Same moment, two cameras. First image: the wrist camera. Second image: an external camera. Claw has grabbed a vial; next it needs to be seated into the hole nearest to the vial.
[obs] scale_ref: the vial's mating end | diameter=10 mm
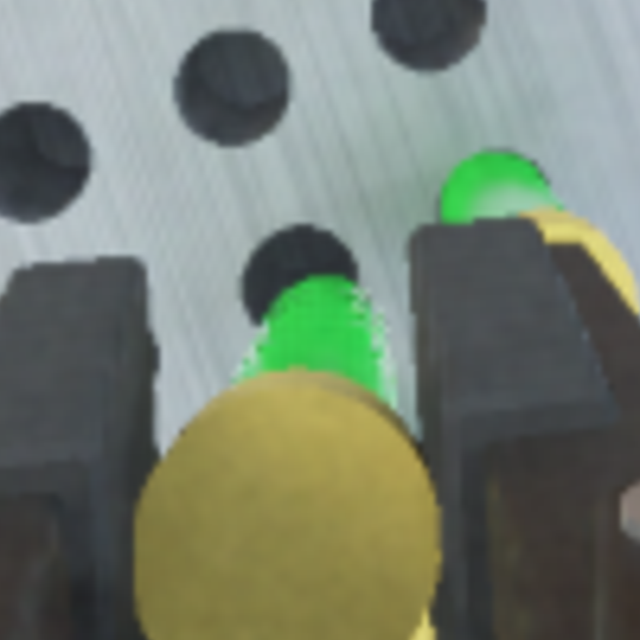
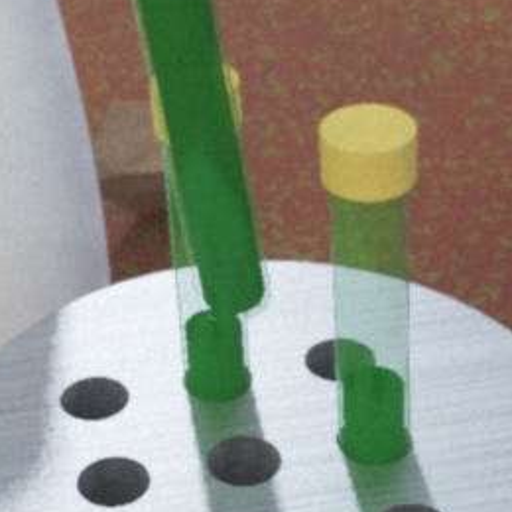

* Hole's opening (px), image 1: (300, 285)
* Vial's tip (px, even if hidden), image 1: (324, 342)
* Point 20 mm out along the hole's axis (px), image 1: (298, 327)
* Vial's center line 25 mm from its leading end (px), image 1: (318, 374)
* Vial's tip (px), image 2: (236, 302)
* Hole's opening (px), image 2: (244, 460)
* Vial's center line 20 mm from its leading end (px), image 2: (211, 180)
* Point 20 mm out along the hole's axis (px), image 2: (236, 349)
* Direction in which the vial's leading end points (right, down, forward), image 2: [0.23, 0.85, 0.48]
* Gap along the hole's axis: 26.4 mm
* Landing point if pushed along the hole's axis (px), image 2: (246, 450)
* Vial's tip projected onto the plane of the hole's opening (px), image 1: (324, 285)

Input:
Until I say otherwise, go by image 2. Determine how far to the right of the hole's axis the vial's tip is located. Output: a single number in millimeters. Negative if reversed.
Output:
0.4

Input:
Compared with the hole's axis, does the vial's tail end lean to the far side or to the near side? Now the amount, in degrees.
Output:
0°

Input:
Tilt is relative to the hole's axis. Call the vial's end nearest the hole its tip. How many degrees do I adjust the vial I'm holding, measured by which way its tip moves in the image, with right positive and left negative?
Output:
-6°

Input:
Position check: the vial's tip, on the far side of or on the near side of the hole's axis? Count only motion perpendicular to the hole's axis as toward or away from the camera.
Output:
Far side

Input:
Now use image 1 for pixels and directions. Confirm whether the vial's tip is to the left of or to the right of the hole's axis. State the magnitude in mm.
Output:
Right, 2.1 mm

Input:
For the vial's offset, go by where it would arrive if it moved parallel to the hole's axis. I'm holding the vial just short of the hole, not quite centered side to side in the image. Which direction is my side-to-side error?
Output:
Rightward.
